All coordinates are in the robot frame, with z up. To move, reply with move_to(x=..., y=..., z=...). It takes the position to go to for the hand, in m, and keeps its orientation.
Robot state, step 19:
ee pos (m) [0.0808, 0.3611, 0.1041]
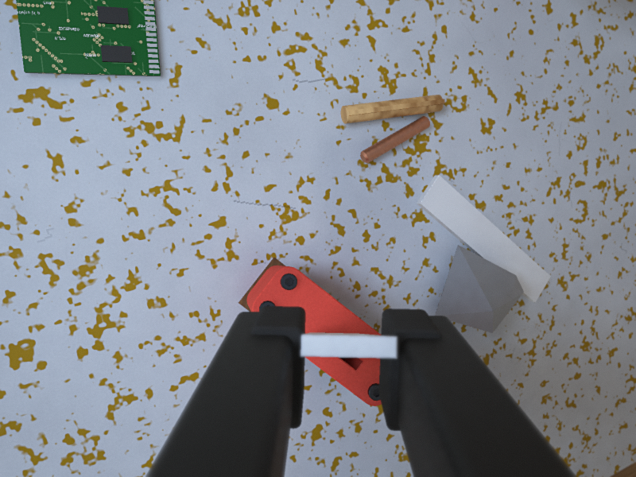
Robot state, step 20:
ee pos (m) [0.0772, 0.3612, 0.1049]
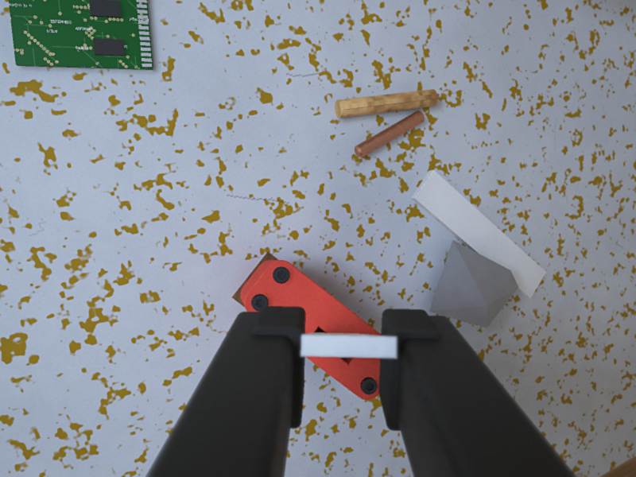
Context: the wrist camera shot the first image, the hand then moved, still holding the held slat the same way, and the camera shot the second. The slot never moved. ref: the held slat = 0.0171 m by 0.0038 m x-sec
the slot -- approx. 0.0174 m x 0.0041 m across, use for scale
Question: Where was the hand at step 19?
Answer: [0.0808, 0.3611, 0.1041]
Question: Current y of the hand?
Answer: 0.3612 m
